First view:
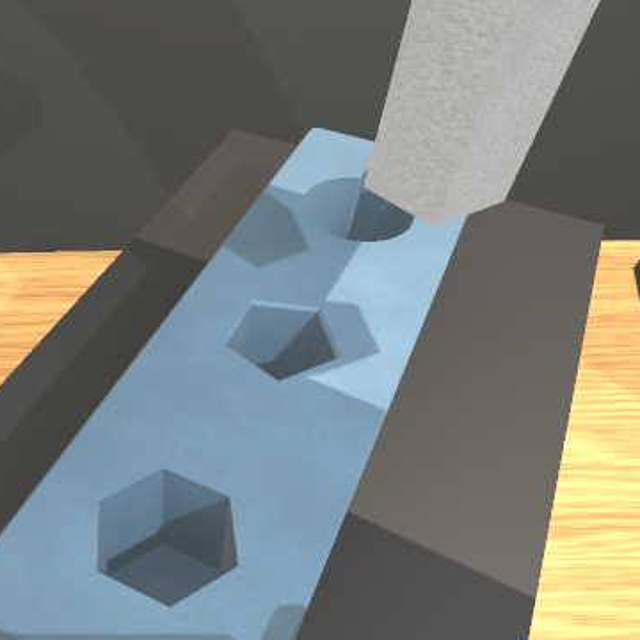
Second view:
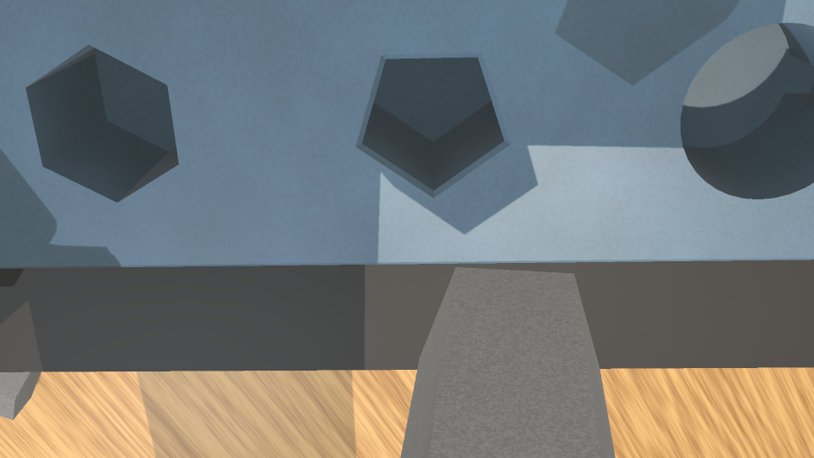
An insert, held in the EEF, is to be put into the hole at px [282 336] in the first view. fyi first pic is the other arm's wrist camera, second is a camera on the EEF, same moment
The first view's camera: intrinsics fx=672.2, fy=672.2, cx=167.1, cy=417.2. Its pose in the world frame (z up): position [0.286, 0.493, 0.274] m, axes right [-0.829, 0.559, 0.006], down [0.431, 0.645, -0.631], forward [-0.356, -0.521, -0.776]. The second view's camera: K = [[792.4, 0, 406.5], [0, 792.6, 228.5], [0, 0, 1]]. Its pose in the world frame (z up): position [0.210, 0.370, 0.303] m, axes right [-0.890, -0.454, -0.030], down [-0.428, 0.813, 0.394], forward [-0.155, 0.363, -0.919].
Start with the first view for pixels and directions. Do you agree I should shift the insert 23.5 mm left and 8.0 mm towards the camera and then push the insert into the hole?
No. Swing the insert's back end 5° away from the camera, pivoting on its leading end. Then make that move, and push it straight in.
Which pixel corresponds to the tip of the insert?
x=432, y=180
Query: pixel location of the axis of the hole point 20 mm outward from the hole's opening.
x=293, y=274
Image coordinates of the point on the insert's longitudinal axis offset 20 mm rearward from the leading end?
x=465, y=86
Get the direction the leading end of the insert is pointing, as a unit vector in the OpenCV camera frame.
[0.02, 0.56, 0.83]
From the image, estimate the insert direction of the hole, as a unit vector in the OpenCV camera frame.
[-0.01, 0.63, 0.78]
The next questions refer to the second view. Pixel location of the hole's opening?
x=432, y=121
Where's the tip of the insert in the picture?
x=510, y=339
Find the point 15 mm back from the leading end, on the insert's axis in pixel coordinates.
x=509, y=398
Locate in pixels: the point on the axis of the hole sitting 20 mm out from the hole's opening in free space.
x=432, y=152
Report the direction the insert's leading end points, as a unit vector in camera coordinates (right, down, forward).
[0.12, -0.41, 0.90]
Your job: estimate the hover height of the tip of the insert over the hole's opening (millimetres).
44.5
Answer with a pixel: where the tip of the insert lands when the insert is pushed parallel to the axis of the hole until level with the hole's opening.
x=490, y=225
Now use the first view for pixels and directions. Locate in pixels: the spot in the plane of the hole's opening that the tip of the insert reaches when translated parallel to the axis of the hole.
x=378, y=336
